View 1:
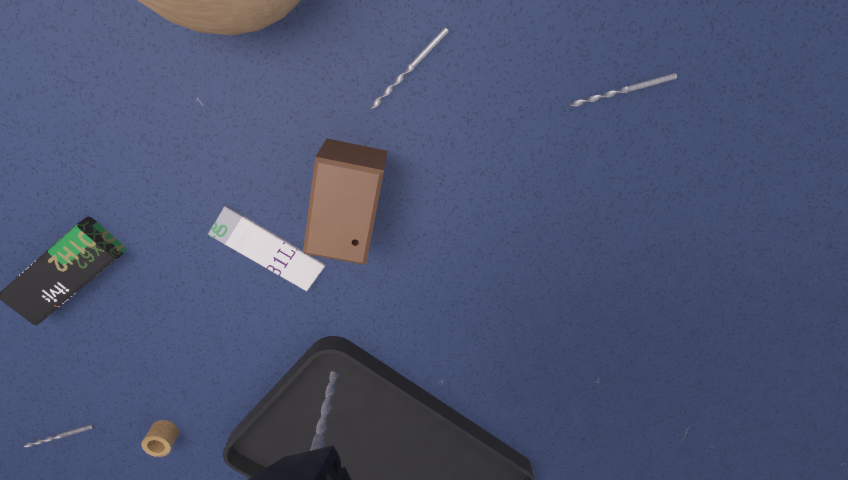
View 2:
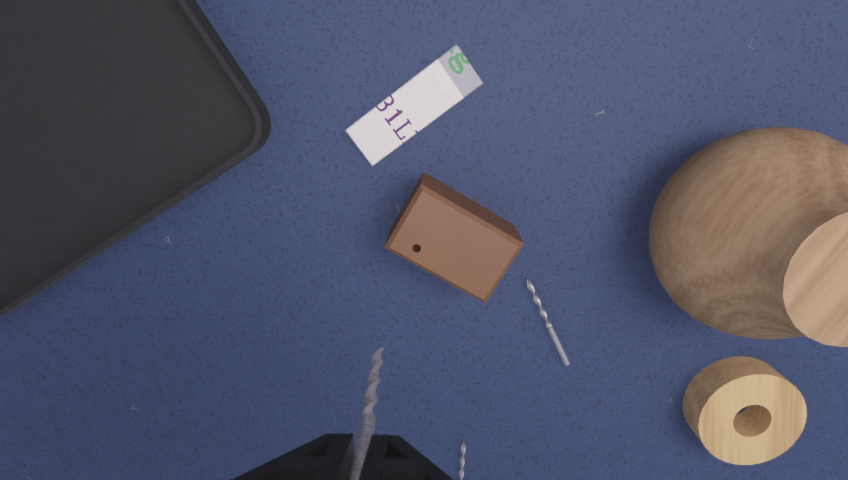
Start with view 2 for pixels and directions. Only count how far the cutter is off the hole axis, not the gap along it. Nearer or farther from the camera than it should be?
farther

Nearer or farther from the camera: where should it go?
nearer

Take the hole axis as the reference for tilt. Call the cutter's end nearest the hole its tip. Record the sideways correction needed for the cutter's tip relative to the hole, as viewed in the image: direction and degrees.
Right, 2°

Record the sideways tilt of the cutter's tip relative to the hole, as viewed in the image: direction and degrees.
Left, 2°

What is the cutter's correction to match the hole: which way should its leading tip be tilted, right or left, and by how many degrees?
Right, 2 degrees

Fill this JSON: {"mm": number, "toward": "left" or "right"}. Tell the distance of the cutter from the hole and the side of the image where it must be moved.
{"mm": 5.7, "toward": "right"}
